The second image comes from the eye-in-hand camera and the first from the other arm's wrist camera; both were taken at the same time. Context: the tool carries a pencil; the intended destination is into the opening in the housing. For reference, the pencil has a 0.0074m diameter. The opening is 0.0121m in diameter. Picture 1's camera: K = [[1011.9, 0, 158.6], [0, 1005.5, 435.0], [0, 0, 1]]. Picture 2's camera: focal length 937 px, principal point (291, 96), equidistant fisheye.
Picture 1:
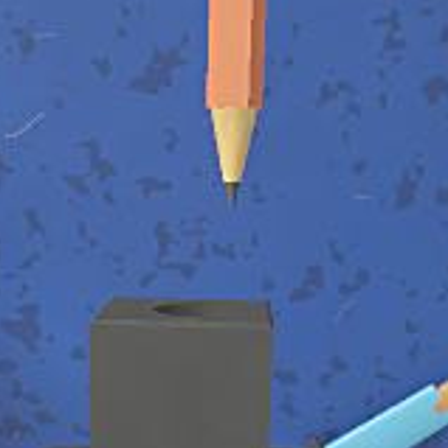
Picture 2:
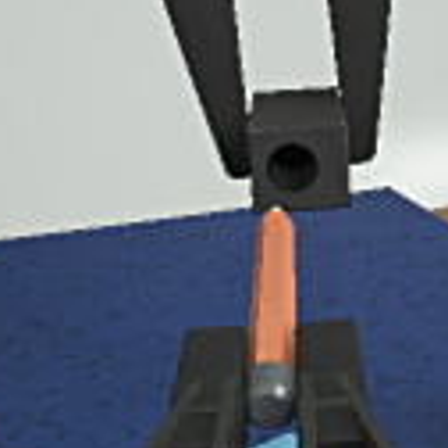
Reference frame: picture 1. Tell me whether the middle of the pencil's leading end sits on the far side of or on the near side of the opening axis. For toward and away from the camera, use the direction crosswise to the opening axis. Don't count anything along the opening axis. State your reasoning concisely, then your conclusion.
Picture 1: leading end at (231, 206), opening at (198, 309)
Picture 2: leading end at (276, 207), opening at (292, 168)
Let g be the gap along the axis, d the offset away from picture 1's camera, and s the offset to the right in picture 1
s ≈ 4.1 mm
In picture 1 it looks 14.2 mm out along the axis: 0.99 g + 0.15 d = 14.2
In picture 2 it looks 8.4 mm out along the axis: 0.25 g + 0.97 d + 0.07 s = 8.4
Solving: g = 13.6 mm, d = 4.9 mm
So: Far side
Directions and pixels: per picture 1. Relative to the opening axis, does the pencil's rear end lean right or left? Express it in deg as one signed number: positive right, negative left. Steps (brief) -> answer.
Leading end at (231, 206)
20 mm back along its center line: (236, 51)
If it were straight, that would be at (236, 51)
The difference has a component of 0.2 px right
At about 7.61 px/mm, that's 0.2 / 7.61 = 0.0 mm
Its rear end leans asin(0.0 / 20) = 0° that way
So: 0
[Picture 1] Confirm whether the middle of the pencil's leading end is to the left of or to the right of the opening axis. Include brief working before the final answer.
Leading end at (231, 206), opening at (198, 309)
Gap along the axis ≈ 13.7 mm
Pushed straight in, it lands at (228, 305)
Its miss has a component of 29.6 px right
Scale that way ≈ 7.23 px/mm
Offset = 29.6 / 7.23 = 4.1 mm
So: Right
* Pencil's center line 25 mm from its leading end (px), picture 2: (274, 247)
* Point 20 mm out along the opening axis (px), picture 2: (292, 192)
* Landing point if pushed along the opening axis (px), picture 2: (276, 189)
